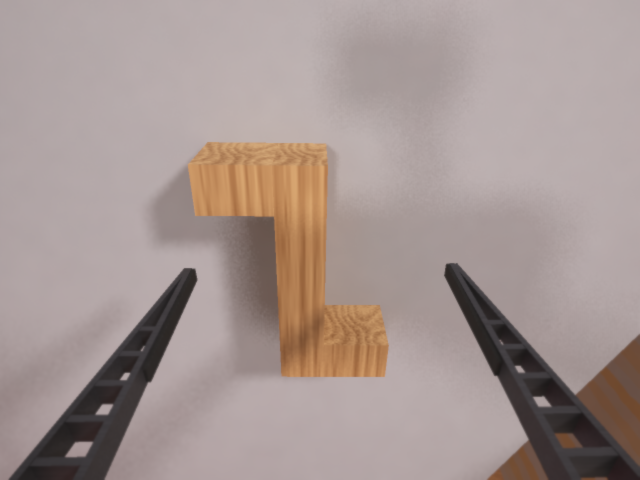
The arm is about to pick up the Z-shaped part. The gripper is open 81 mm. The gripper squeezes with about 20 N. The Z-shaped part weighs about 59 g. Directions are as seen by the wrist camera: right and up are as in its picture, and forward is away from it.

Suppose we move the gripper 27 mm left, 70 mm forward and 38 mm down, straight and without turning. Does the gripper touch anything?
Yes.
